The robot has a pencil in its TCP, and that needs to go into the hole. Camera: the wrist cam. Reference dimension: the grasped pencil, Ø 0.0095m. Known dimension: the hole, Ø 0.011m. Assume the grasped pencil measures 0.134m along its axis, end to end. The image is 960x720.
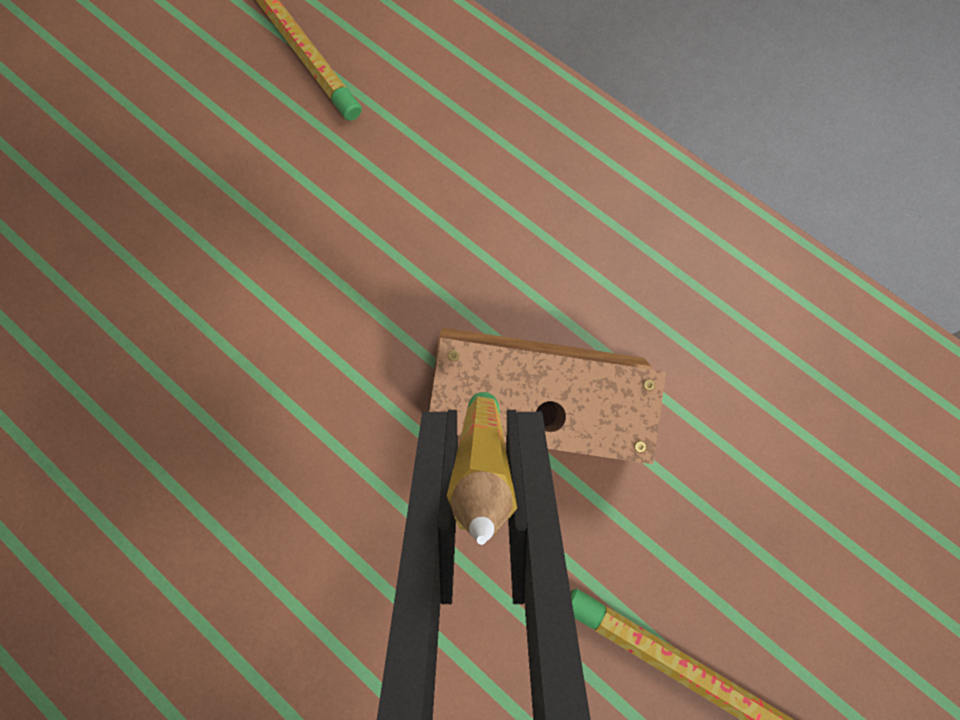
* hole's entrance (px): (550, 416)
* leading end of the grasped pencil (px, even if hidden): (483, 406)
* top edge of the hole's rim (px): (550, 400)
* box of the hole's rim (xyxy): [534, 400, 566, 432]
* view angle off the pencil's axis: 6 deg
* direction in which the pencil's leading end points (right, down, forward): [0.01, -0.04, 1.00]

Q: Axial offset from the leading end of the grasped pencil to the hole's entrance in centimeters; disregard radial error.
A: Hard to tell from nearly end-on: probably 2 to 4.5 cm. A look from the side would settle it.
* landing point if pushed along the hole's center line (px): (482, 403)
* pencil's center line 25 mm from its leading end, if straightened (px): (483, 411)

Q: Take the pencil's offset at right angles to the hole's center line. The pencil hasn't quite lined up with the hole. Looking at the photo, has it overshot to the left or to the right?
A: It has overshot to the left.

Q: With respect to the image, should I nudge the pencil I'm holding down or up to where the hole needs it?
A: down

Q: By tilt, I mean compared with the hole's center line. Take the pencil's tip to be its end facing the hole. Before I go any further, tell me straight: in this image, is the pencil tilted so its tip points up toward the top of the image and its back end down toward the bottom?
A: Yes

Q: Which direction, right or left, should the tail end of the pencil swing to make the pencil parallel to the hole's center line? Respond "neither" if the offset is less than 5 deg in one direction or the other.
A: neither
